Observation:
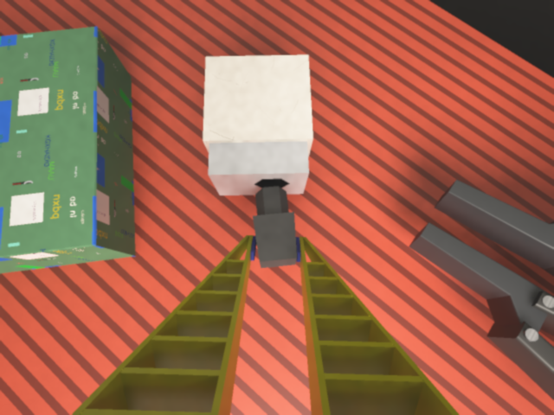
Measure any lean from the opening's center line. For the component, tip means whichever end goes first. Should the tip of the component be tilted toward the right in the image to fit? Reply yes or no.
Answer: yes
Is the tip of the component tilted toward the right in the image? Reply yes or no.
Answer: no
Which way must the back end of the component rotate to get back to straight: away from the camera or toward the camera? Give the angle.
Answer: Away from the camera, 6.1°
